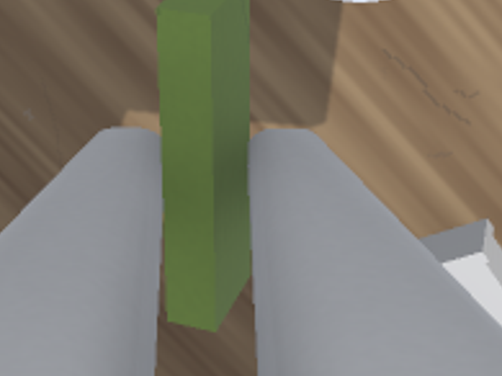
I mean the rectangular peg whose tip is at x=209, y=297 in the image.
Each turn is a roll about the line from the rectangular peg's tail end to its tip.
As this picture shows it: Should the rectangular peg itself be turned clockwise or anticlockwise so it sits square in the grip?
Anticlockwise
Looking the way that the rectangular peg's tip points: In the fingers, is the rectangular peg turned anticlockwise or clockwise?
Clockwise
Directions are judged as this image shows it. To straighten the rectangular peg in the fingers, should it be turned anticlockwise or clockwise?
Anticlockwise
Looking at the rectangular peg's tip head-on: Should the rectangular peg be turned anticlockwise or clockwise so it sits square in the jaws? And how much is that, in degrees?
Clockwise, 21 deg
